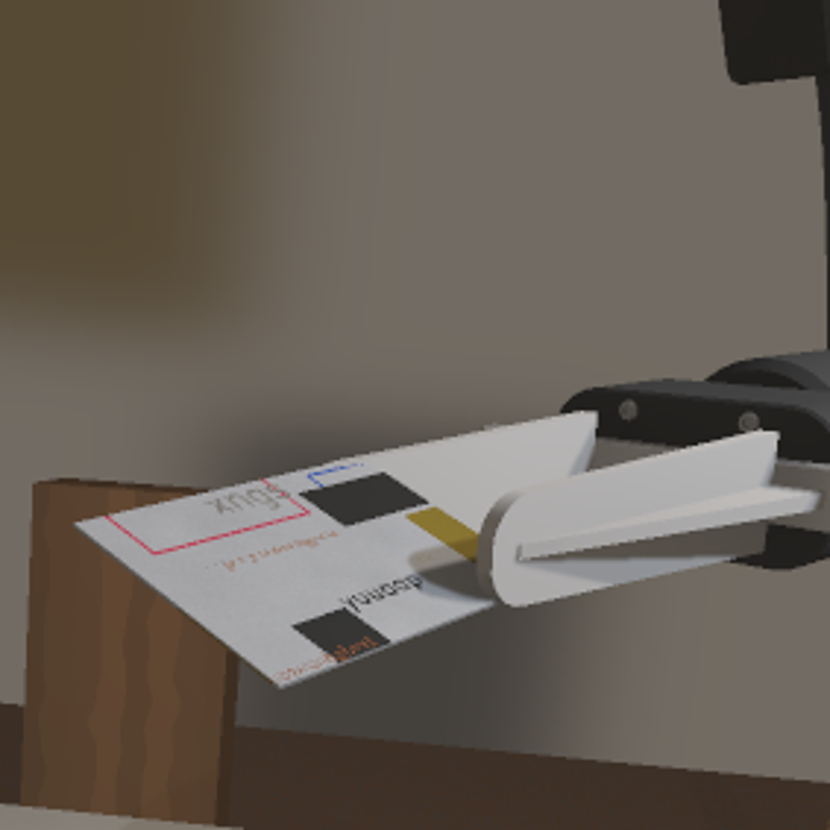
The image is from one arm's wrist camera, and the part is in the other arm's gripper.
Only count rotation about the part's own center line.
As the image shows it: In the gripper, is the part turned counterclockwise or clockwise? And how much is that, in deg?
23 degrees clockwise
